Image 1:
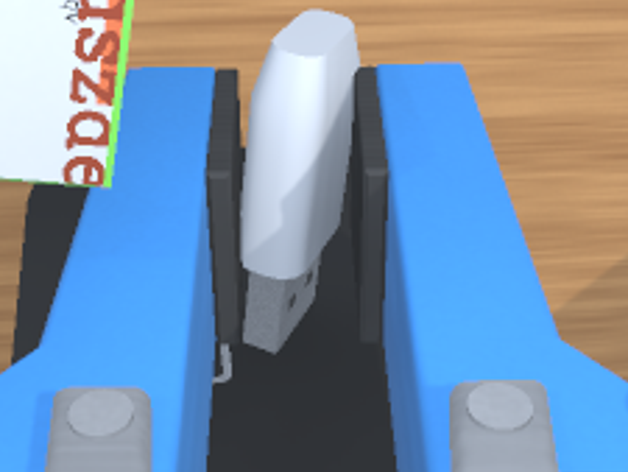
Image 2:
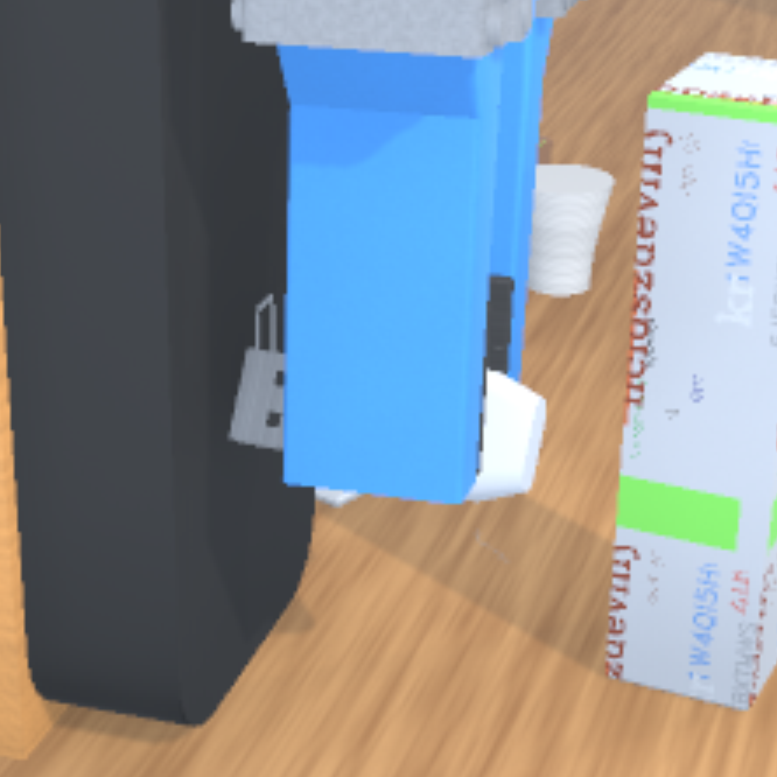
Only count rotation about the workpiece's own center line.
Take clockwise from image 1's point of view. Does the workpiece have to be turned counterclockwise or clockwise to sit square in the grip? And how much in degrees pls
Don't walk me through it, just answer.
Counterclockwise, 23.8 degrees

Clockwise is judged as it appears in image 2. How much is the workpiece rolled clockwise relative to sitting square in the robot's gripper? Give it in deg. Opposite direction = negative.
+23.8
